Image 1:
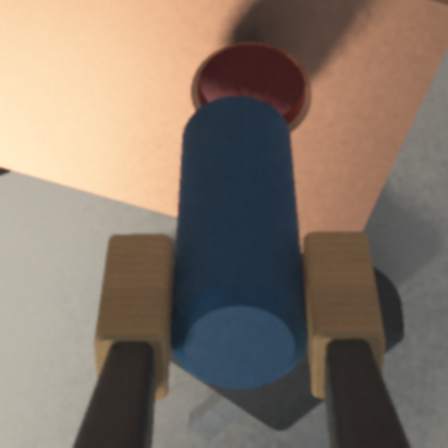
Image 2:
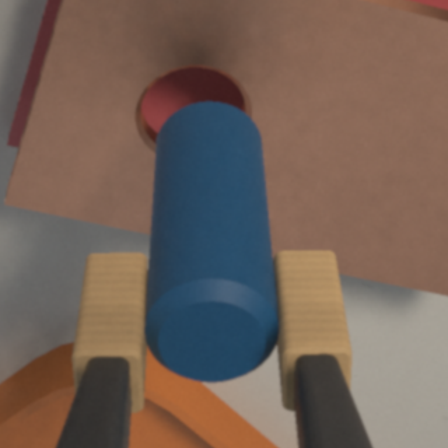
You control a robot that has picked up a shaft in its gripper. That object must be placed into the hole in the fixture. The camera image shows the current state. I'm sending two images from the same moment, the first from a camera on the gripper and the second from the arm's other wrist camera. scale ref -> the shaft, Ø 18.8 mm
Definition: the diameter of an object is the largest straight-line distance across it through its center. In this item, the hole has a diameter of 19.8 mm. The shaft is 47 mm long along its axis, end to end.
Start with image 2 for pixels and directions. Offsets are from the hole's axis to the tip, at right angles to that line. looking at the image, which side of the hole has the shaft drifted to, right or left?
right
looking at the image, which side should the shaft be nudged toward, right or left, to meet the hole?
left
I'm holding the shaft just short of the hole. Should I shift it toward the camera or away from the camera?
I should shift it away from the camera.
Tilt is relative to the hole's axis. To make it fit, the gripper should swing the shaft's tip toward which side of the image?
Left
